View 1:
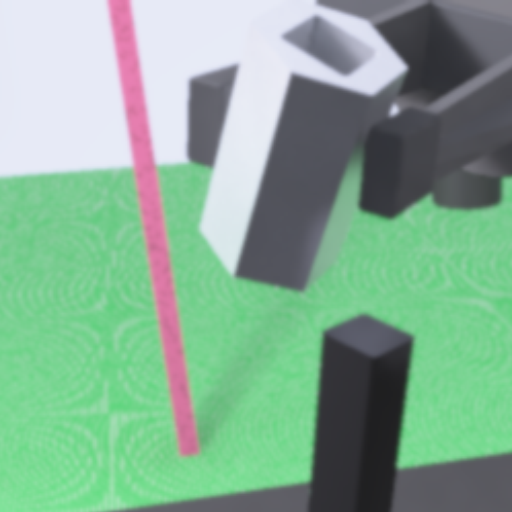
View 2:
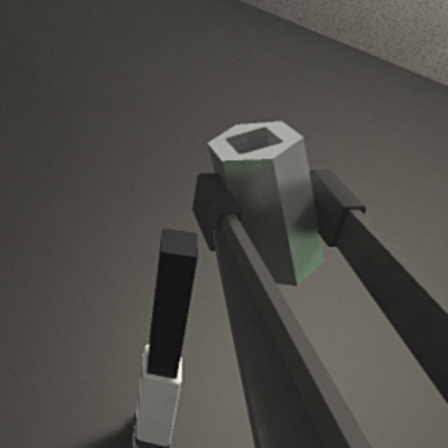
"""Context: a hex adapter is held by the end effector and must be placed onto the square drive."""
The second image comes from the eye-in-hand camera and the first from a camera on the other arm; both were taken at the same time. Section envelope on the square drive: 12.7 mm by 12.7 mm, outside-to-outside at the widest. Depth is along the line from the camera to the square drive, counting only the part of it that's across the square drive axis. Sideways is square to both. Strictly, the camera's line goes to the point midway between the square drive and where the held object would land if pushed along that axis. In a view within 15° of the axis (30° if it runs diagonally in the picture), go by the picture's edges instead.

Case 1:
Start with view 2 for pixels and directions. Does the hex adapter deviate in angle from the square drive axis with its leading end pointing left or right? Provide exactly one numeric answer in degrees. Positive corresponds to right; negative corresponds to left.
19
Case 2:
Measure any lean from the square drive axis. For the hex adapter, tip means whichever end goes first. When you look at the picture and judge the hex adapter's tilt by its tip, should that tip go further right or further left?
The tip should go further left.
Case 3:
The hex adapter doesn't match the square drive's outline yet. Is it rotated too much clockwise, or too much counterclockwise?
It's rotated too much counterclockwise.
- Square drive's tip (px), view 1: (369, 334)
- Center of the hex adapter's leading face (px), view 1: (269, 246)
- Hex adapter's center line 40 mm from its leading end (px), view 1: (323, 69)
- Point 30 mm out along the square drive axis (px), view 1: (386, 175)
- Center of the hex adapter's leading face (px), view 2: (277, 259)
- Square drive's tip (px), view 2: (179, 242)
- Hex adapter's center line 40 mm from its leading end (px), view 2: (255, 153)
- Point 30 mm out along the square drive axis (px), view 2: (189, 173)
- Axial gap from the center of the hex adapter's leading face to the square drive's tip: 4.5 mm
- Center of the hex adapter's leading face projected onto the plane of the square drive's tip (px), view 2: (274, 269)
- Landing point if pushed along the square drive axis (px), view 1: (268, 267)
